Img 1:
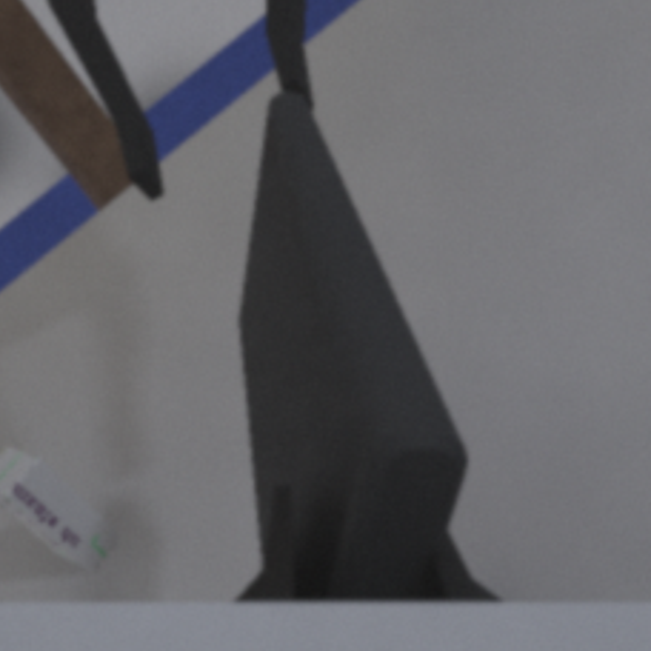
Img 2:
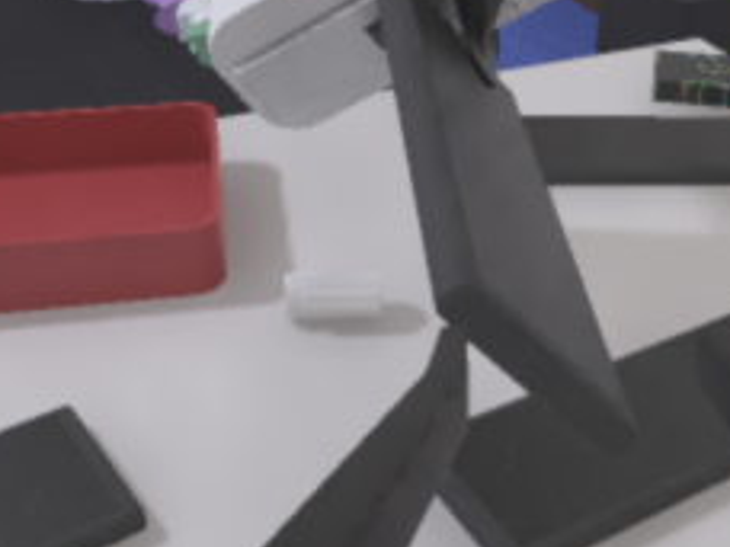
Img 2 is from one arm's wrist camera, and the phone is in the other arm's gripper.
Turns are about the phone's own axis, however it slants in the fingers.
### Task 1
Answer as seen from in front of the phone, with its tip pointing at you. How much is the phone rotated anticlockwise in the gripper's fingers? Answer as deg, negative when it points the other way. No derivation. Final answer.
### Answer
+9
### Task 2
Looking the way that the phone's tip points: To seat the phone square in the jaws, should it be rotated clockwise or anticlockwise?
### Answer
anticlockwise
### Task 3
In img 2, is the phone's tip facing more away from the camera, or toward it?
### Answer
toward
